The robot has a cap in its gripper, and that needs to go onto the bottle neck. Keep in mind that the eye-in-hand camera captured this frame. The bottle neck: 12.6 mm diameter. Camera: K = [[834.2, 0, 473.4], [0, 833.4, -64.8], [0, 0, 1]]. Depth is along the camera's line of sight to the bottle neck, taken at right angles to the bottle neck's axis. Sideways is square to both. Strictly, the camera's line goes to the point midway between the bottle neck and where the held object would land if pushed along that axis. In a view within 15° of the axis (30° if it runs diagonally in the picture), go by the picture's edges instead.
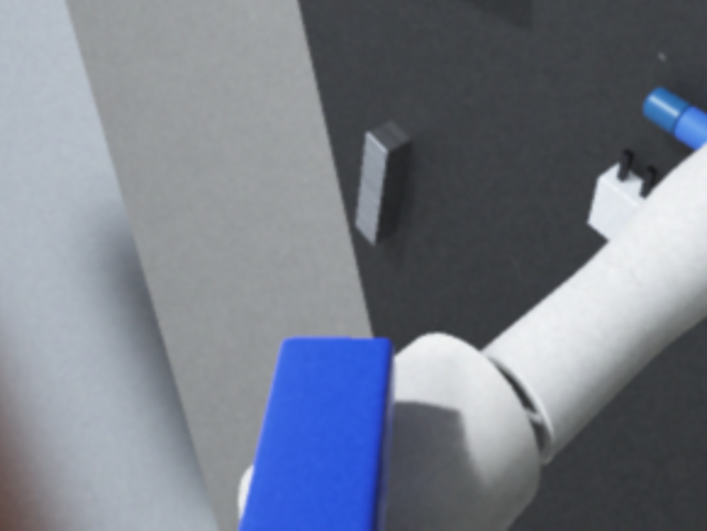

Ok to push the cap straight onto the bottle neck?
No. Swing the cap's tail end 10° further from the camera, pivoting on its leading end. Move the cap 1.9 mm toward the bottom of the picture and 1.0 mm nearer to the camera. Then guide it straight on.
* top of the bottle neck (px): (509, 409)
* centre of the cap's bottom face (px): (468, 420)
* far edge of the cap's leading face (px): (431, 454)
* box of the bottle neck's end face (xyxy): [469, 354, 553, 466]
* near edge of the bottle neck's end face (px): (530, 390)
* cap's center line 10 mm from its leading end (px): (402, 481)
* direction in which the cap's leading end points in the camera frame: [0.64, -0.17, 0.75]
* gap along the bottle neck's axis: 4.1 mm
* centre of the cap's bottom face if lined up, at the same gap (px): (482, 433)
